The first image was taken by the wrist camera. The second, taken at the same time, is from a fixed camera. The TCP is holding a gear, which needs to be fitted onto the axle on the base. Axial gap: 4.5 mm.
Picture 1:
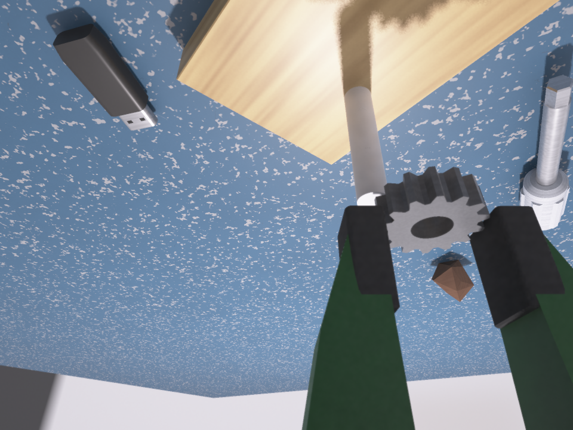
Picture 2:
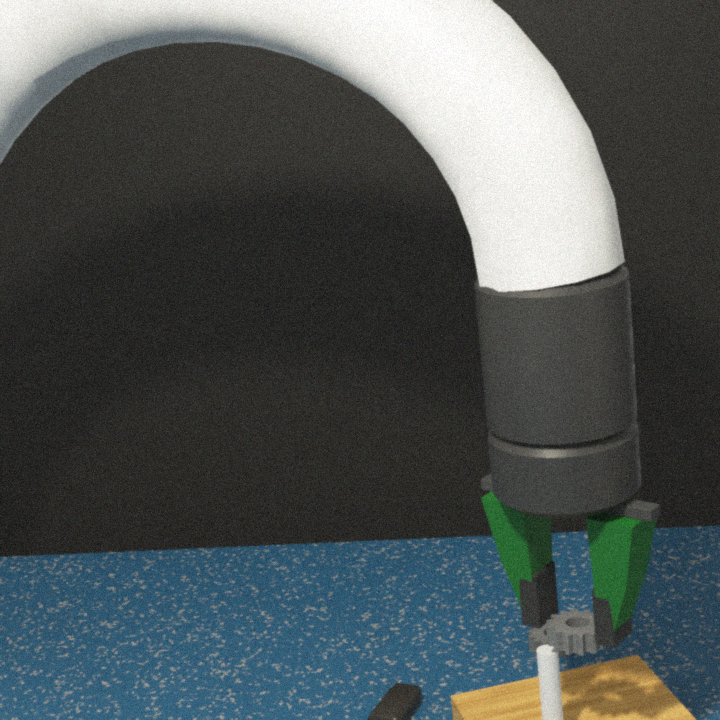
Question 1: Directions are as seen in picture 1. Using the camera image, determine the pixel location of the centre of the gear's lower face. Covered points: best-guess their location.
[424, 199]
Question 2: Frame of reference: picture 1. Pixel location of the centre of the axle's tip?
[373, 201]
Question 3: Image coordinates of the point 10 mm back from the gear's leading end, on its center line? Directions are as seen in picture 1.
[431, 227]
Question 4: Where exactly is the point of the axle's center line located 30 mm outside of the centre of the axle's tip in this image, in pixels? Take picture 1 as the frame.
[386, 289]
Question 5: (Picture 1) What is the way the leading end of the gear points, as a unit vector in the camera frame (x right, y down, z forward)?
[0.00, -0.82, 0.57]
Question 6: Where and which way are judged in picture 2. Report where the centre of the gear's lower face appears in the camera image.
[578, 641]
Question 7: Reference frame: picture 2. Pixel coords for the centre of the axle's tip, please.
[547, 649]
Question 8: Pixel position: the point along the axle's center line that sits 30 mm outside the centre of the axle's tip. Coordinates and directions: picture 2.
[543, 594]
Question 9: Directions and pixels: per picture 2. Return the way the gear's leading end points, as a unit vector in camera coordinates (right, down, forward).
[0.08, 0.97, 0.25]
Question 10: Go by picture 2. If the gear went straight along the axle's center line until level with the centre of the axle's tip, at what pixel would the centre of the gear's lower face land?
[579, 649]
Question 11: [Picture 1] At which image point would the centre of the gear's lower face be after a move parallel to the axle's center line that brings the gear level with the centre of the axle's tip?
[421, 187]
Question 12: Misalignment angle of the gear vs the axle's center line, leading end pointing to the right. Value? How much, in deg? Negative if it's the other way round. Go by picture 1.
-1
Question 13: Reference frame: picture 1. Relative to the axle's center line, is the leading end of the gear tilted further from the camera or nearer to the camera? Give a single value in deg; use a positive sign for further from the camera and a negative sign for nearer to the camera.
3
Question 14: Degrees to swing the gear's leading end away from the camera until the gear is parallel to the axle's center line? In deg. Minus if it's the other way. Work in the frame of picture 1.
-3
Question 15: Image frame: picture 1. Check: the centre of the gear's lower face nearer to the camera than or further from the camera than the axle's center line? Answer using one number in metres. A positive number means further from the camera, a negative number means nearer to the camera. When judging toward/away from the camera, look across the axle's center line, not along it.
-0.0025
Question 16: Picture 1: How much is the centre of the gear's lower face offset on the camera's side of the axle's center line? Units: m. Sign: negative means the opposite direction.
0.0025
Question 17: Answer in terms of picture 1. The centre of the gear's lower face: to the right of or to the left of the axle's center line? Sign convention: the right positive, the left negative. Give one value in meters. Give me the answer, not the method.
0.0152
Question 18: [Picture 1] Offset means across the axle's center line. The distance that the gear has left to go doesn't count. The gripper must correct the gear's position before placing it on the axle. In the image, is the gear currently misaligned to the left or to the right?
To the right
